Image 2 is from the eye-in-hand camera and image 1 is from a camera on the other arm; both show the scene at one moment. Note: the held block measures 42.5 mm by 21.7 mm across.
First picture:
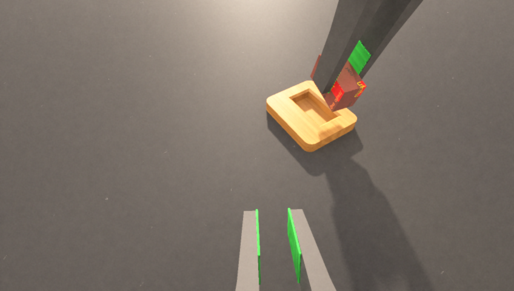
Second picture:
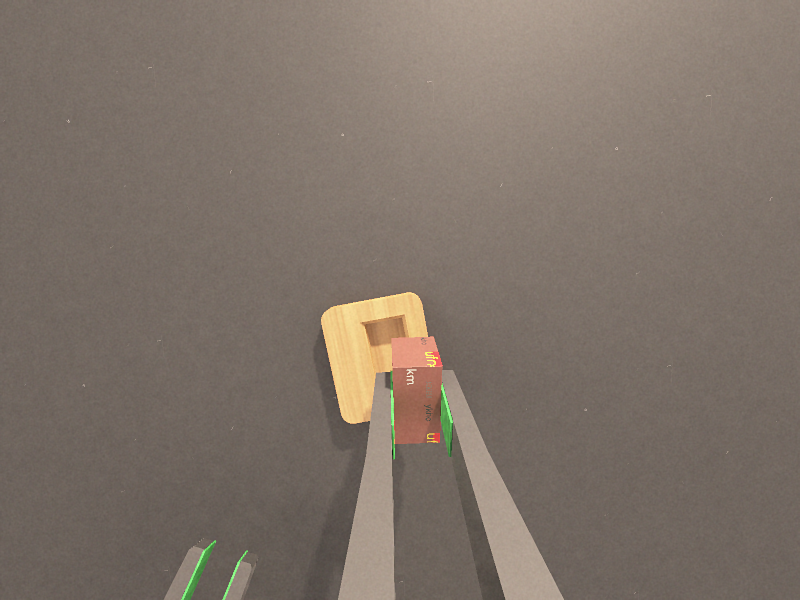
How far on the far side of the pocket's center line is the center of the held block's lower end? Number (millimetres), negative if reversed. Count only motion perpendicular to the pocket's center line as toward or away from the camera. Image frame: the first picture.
5.6
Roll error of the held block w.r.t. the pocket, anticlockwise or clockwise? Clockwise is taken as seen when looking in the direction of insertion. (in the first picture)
clockwise
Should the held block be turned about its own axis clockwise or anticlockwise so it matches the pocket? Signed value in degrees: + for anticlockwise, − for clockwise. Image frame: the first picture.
9
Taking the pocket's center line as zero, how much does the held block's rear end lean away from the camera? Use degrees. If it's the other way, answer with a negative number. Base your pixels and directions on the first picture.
-9
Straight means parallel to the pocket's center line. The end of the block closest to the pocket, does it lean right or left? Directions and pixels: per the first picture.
It leans left.
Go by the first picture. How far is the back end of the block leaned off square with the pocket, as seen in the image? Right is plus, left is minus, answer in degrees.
10°
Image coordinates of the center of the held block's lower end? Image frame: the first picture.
[330, 90]
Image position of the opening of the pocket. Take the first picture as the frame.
[314, 106]
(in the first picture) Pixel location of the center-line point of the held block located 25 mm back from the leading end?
[341, 71]
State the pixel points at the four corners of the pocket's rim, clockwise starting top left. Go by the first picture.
[291, 97], [309, 89], [338, 115], [320, 124]
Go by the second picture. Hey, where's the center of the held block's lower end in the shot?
[412, 372]
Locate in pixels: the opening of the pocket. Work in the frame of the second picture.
[389, 357]
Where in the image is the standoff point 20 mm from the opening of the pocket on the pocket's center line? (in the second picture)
[388, 369]
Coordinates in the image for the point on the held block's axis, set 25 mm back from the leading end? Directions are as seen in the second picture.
[416, 403]
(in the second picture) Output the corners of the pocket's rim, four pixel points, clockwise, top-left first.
[363, 325], [402, 318], [415, 388], [378, 395]
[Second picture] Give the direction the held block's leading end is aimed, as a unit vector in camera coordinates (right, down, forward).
[-0.03, -0.33, 0.94]
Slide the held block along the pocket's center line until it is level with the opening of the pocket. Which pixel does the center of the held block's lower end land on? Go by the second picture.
[411, 362]
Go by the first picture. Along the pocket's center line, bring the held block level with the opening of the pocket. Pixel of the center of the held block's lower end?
[327, 104]
